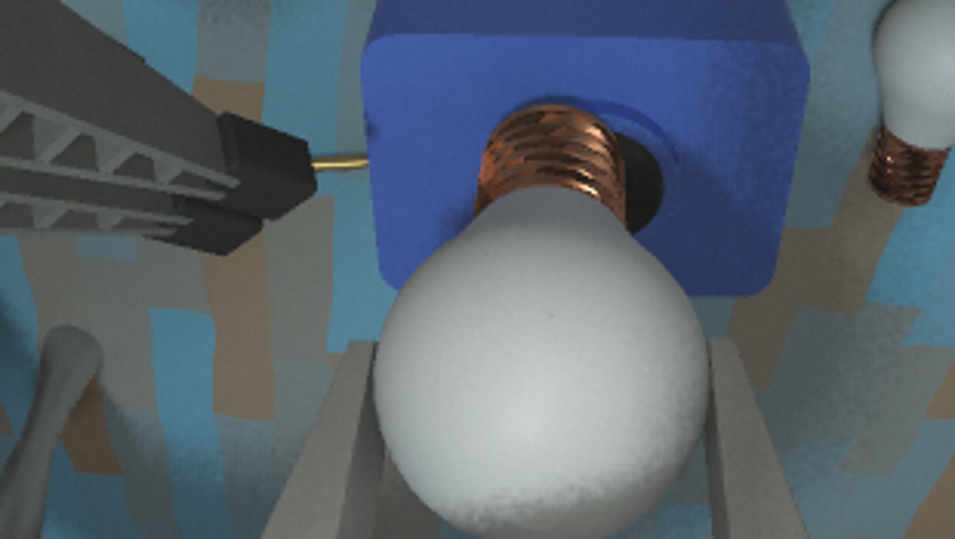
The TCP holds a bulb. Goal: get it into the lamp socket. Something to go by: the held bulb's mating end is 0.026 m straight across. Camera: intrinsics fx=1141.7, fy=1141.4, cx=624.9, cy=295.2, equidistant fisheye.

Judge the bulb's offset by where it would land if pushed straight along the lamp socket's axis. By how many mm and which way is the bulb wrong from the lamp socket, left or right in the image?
6.7 mm left
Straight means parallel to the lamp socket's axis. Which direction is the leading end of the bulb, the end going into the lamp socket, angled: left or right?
right
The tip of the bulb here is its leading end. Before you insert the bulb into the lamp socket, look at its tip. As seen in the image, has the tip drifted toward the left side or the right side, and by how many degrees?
The right side, 1.8 degrees
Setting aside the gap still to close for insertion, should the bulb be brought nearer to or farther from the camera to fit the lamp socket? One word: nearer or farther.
farther
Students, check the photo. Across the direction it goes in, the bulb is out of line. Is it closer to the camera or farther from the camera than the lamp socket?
Closer
